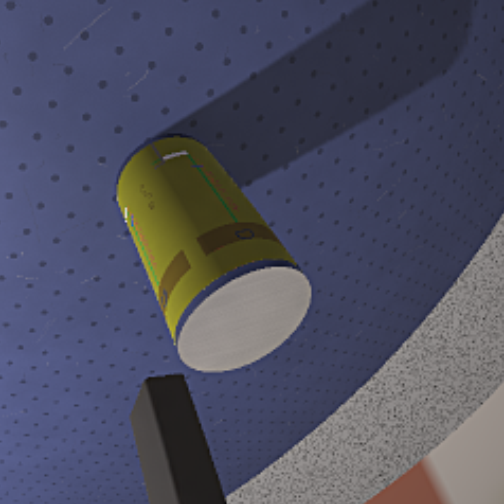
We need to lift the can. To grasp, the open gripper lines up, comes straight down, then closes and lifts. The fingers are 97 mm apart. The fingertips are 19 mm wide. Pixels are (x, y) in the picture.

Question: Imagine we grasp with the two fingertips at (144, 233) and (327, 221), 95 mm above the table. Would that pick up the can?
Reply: No
